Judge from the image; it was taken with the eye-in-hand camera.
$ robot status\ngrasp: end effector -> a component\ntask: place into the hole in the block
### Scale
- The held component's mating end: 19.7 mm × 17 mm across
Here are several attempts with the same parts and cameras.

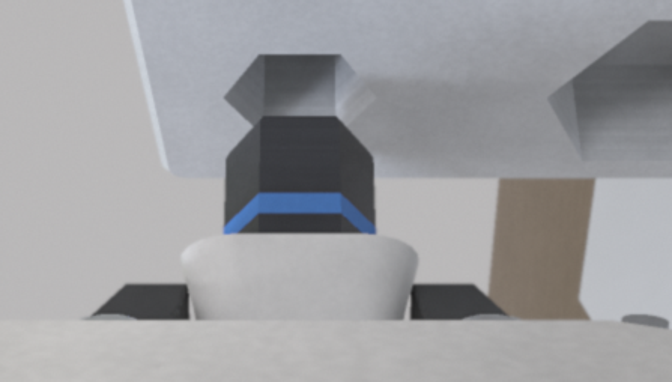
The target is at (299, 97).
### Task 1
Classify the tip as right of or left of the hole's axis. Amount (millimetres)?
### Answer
0.0 mm
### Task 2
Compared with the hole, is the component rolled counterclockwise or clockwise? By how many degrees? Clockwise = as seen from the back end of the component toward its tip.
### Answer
0°
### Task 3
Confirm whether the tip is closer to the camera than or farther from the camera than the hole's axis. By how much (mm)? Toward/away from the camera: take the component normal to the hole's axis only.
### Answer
0.0 mm

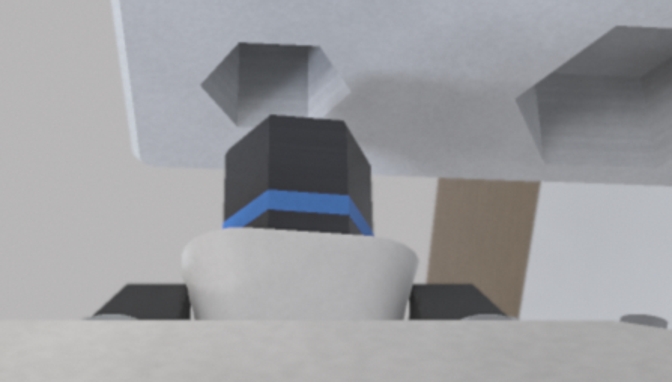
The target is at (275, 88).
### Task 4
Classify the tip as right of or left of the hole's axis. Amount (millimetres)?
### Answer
3.1 mm right
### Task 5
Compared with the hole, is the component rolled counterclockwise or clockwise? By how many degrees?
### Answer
4° clockwise
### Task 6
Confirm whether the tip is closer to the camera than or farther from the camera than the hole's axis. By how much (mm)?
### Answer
0.4 mm closer

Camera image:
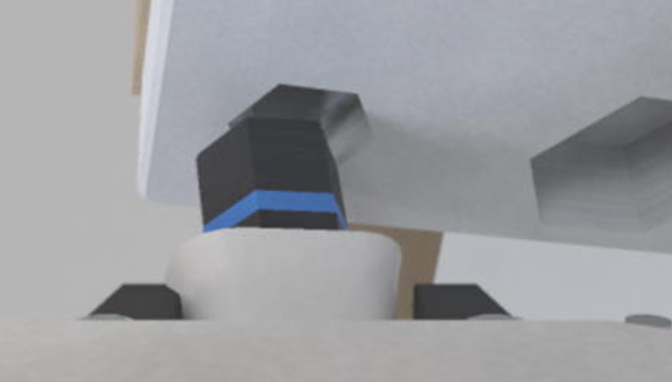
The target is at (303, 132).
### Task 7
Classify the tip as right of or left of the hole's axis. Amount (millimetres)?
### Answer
5.0 mm left
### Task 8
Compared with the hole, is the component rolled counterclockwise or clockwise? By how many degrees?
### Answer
3° clockwise
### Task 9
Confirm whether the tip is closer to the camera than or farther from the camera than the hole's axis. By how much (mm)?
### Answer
1.2 mm closer

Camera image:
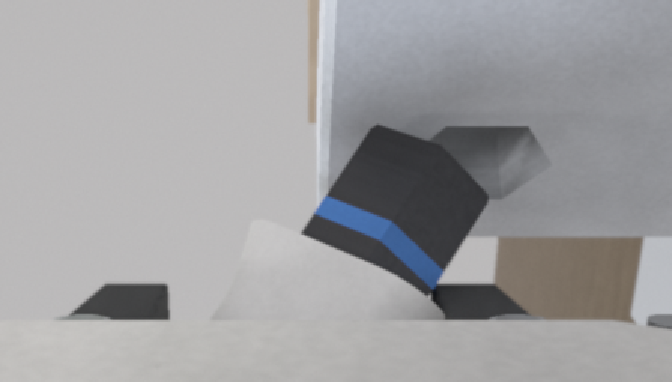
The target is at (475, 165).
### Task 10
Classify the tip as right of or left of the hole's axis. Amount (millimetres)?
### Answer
6.6 mm left
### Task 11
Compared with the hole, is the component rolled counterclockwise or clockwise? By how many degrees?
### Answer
22° counterclockwise
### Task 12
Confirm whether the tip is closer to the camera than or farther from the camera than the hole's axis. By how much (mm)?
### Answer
8.2 mm closer

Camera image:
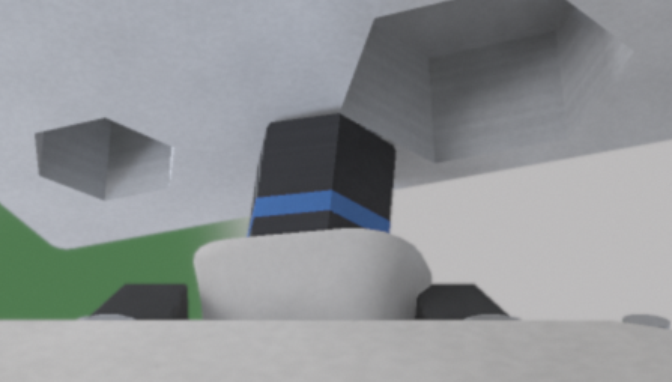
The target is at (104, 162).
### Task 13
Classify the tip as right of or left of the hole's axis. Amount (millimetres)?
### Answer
29.6 mm right
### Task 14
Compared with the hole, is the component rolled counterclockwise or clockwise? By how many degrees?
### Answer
1° counterclockwise
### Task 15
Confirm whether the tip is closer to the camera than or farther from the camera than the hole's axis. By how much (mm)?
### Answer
6.9 mm closer

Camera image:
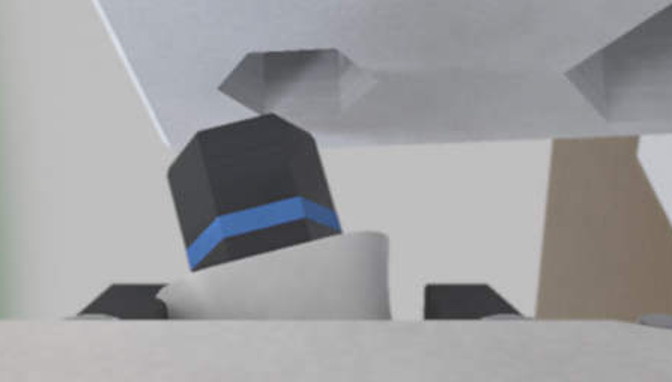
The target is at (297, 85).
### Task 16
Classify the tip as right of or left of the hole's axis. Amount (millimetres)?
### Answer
7.5 mm left
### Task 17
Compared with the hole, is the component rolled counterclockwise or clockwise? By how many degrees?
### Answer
4° clockwise
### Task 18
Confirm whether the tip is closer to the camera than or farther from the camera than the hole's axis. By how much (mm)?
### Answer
2.1 mm farther

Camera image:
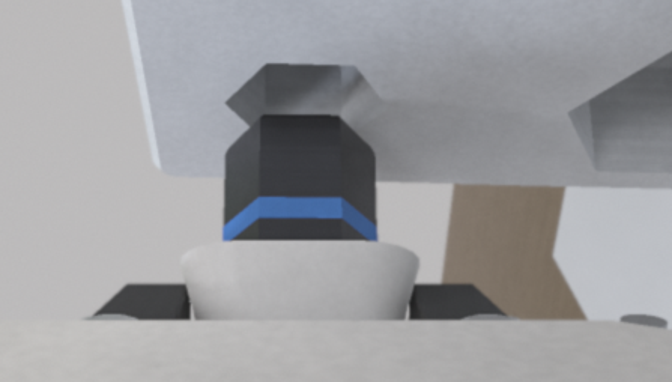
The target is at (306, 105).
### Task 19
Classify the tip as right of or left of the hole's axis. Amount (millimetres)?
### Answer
0.8 mm left
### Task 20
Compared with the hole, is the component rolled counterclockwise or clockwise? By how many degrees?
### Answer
3° counterclockwise
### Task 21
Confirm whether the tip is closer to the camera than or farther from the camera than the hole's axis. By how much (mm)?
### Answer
4.8 mm farther

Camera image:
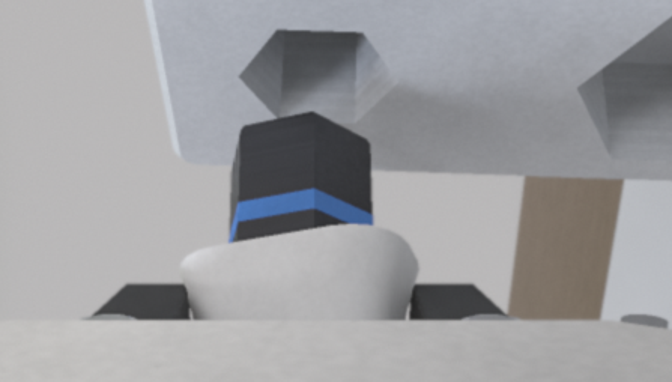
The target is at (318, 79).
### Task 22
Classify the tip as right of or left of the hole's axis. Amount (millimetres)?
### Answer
2.1 mm left
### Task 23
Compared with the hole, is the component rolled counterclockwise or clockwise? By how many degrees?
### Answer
19° counterclockwise
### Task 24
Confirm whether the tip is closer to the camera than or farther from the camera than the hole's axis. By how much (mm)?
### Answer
5.9 mm farther
